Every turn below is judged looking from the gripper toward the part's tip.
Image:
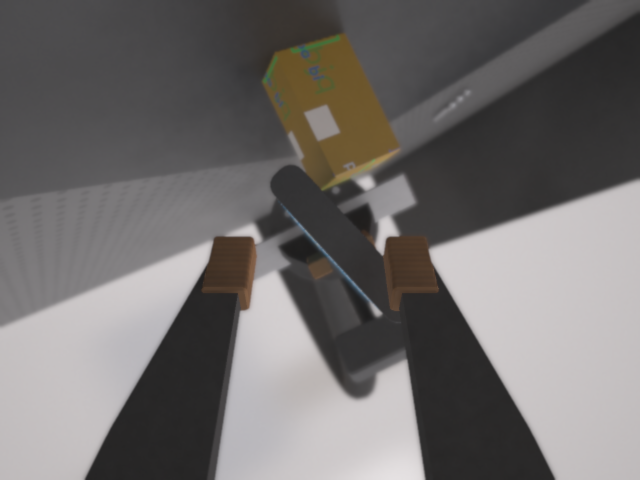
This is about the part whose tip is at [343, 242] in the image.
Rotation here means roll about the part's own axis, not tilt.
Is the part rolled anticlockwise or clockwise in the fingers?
clockwise
